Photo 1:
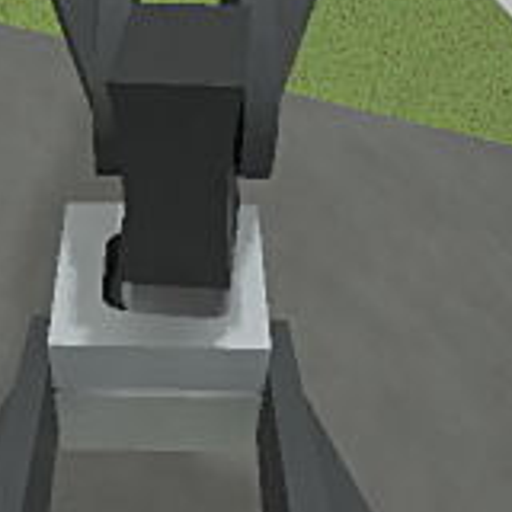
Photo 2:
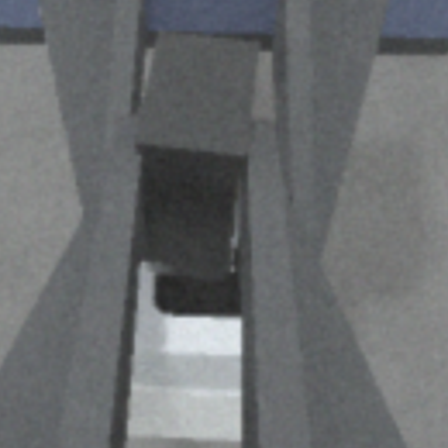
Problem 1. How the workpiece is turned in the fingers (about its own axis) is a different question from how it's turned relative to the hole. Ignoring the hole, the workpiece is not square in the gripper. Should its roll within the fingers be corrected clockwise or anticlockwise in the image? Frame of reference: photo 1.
Anticlockwise
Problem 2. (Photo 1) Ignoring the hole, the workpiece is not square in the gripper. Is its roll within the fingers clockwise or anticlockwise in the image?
Clockwise
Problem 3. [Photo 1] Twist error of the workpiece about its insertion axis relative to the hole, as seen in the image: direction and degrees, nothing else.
clockwise 6°
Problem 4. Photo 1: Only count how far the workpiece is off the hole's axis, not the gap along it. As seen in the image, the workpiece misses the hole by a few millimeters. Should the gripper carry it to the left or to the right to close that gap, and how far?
To the left, 3 mm
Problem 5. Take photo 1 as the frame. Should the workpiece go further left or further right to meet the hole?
left
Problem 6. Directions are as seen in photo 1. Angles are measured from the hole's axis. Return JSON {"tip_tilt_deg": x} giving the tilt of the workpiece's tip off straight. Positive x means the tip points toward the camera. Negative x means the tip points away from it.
{"tip_tilt_deg": 6}
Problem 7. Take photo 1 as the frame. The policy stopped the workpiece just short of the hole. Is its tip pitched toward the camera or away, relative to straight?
Its tip is pitched toward the camera.
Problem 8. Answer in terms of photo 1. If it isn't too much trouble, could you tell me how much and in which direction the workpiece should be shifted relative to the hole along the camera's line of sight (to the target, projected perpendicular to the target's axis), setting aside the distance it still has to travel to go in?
5 mm away from the camera
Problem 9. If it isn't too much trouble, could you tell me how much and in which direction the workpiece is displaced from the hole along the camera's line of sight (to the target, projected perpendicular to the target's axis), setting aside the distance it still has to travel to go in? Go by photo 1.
5 mm toward the camera
